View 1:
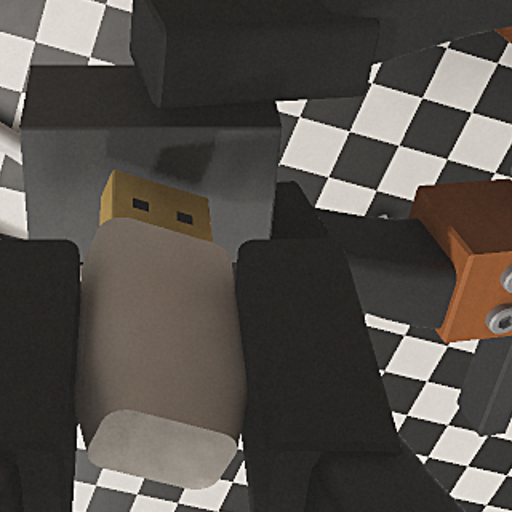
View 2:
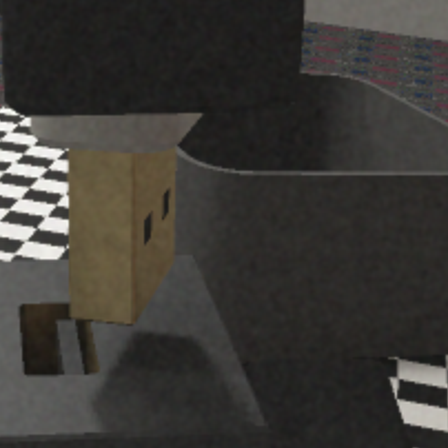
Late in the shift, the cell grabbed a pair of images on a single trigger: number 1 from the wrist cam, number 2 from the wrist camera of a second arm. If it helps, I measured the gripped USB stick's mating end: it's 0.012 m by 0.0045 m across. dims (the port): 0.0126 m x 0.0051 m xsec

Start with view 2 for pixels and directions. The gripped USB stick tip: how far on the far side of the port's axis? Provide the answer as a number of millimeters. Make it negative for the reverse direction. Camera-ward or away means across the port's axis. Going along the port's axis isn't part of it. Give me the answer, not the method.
0

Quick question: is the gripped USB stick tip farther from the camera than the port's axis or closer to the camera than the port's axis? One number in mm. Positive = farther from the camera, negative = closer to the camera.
0

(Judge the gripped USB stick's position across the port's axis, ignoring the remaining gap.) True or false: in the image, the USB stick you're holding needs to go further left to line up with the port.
True

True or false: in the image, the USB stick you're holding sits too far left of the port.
False

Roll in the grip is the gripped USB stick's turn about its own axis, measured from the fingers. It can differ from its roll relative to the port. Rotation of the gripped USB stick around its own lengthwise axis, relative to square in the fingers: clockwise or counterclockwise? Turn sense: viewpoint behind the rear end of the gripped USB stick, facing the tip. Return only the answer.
Clockwise

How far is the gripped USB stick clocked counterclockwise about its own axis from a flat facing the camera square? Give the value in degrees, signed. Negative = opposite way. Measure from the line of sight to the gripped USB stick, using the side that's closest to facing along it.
-14.3

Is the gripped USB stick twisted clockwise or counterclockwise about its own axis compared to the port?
Clockwise

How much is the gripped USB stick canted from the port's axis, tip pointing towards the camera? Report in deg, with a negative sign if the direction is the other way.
0.0

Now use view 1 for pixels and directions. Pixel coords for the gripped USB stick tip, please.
(154, 197)

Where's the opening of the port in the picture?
(153, 213)

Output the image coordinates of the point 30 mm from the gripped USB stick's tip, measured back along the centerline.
(160, 384)

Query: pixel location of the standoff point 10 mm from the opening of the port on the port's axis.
(155, 264)

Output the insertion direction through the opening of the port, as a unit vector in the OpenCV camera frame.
[0.01, -0.59, 0.81]

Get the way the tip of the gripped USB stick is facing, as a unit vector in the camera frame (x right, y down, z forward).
[0.01, -0.59, 0.81]

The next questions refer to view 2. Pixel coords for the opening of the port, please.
(57, 336)

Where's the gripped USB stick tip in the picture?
(124, 291)

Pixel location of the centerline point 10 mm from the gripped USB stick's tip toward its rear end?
(125, 151)

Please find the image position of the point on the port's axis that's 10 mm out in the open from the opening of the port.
(55, 201)

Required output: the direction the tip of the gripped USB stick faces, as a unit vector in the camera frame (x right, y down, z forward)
[0.01, 0.91, 0.41]

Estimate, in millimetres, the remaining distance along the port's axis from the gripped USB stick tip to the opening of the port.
3 mm

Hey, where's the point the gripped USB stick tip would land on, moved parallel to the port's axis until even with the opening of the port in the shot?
(123, 334)

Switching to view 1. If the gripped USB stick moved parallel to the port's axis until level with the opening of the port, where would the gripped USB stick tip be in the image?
(154, 181)
